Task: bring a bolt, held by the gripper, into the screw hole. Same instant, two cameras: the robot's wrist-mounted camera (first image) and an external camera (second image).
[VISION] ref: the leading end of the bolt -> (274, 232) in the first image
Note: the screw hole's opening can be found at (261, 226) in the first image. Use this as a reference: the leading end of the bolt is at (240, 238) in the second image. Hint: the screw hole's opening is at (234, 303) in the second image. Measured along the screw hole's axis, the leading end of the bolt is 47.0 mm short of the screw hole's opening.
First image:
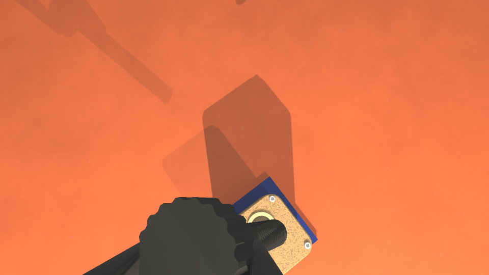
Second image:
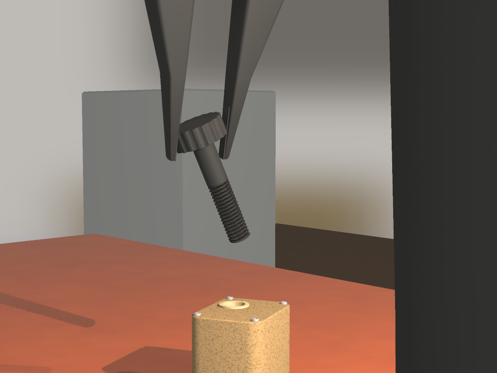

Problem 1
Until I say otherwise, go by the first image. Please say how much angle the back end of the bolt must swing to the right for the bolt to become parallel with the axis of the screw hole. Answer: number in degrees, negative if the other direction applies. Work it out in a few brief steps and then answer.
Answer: Tip at (274, 232)
50 mm back along its center line: (238, 243)
If it were straight, that would be at (286, 245)
The difference has a component of 47.5 px to the left
At about 2.34 px/mm, that's 47.5 / 2.34 = 20.3 mm
Its back end leans asin(20.3 / 50) = 24° that way, so its tip points to the right
=> 24

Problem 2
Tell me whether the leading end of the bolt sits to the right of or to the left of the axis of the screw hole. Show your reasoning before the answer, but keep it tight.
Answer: Tip at (274, 232), screw hole at (261, 226)
Gap along the axis ≈ 47.0 mm
Pushed straight in, it lands at (268, 226)
Its miss has a component of 6.8 px to the right
Scale that way ≈ 1.33 px/mm
Offset = 6.8 / 1.33 = 5.1 mm
=> Right

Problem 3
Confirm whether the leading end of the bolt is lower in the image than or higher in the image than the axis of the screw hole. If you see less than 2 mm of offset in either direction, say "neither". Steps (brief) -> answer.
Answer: Tip at (274, 232), screw hole at (261, 226)
Gap along the axis ≈ 47.0 mm
Pushed straight in, it lands at (268, 226)
Its miss has a component of 0.4 px toward the top of the picture
Scale that way ≈ 1.39 px/mm
Offset = 0.4 / 1.39 = 0.3 mm
=> neither
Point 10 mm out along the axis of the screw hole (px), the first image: (262, 228)
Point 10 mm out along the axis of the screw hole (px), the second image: (234, 290)
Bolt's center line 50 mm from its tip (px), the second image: (214, 175)
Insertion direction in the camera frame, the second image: [0.00, 1.00, 0.09]
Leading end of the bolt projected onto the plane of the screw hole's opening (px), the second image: (240, 303)

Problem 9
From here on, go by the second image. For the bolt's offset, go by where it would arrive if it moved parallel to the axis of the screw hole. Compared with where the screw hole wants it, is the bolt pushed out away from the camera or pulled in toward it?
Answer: Pushed out

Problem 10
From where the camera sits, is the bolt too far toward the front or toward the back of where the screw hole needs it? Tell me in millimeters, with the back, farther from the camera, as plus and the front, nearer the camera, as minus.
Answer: +2.8 mm
